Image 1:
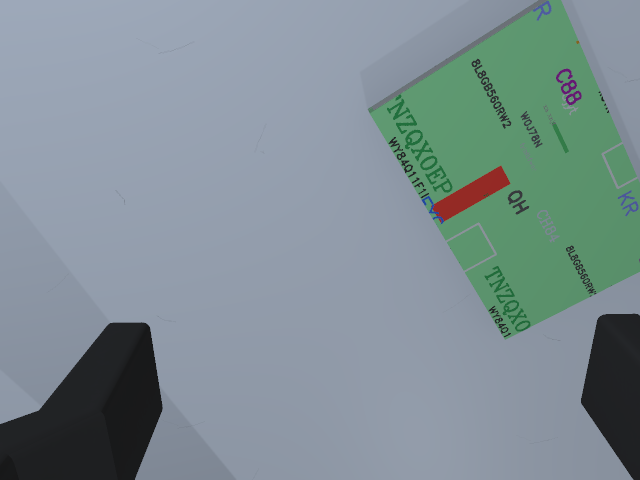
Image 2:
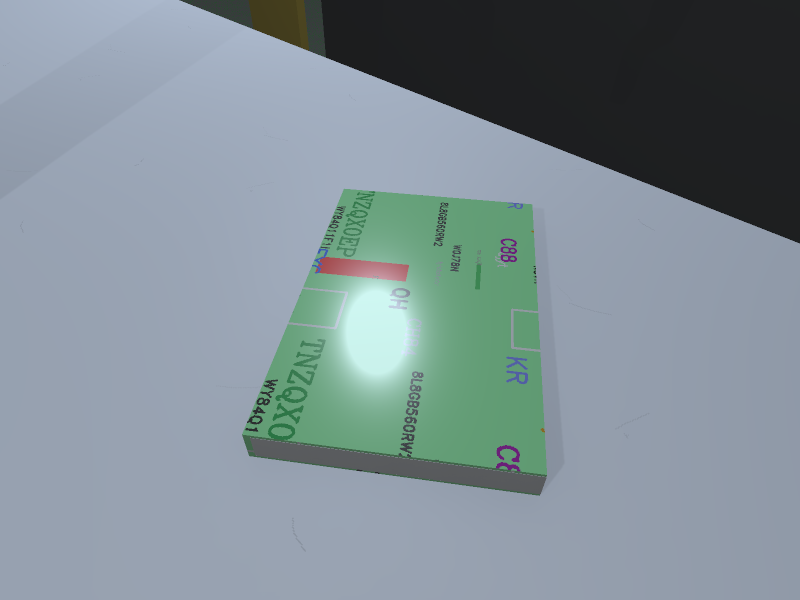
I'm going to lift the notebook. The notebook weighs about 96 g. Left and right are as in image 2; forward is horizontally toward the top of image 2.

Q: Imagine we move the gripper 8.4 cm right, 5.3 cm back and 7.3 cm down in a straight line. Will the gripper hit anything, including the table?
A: No
